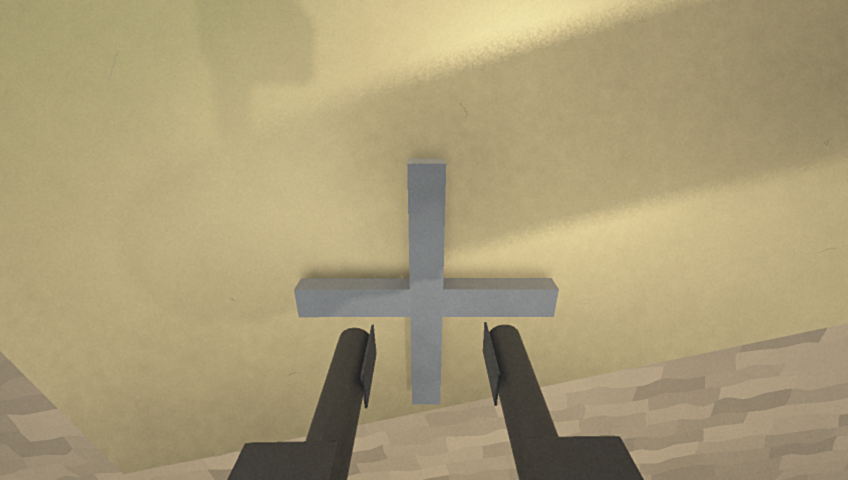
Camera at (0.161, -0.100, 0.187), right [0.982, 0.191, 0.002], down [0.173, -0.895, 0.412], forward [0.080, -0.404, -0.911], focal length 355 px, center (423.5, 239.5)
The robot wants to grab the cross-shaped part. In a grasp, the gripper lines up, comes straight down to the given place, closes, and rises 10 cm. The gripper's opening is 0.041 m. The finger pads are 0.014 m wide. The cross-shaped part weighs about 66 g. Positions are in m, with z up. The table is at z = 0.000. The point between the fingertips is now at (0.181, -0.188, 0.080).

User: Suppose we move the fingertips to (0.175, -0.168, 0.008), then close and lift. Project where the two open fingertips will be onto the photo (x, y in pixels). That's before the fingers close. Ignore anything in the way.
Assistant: (385, 221) and (461, 219)

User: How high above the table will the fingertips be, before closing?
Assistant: 0.008 m

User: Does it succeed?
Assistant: Yes.

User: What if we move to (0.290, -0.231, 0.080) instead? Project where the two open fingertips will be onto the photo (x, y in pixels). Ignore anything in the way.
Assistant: (602, 449) and (693, 448)

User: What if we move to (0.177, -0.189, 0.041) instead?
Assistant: (377, 287) and (463, 285)

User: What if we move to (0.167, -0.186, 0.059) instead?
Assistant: (350, 298) and (446, 296)

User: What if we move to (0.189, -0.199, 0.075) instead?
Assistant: (394, 355) and (495, 353)
